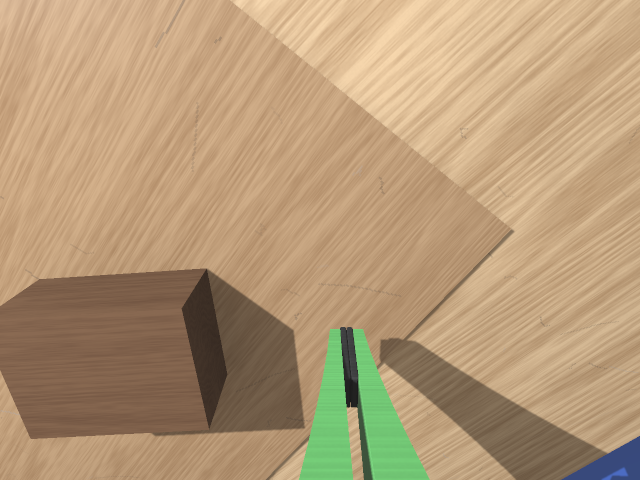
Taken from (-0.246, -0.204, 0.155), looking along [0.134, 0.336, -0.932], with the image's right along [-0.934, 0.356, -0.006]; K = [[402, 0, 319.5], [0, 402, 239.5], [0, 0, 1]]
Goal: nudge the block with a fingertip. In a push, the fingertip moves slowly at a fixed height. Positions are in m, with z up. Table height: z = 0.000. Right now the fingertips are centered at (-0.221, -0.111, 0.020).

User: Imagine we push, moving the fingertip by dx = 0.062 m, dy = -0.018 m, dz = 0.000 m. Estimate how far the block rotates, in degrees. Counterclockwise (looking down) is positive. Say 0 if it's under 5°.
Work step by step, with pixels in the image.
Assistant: The push goes from (345, 340) to (187, 351).
In the image, it goes mostly left.
The center of mass is at (120, 351). Projected to the push's height, it's at (117, 356).
The push's line passes through the center of mass.
Pushing left, through the center of mass, slides it with almost no turn.
Answer: 0

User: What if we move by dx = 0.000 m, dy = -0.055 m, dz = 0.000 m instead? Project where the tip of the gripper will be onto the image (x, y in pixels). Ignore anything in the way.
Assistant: (293, 216)

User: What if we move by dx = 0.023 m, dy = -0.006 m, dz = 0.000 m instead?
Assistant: (286, 346)
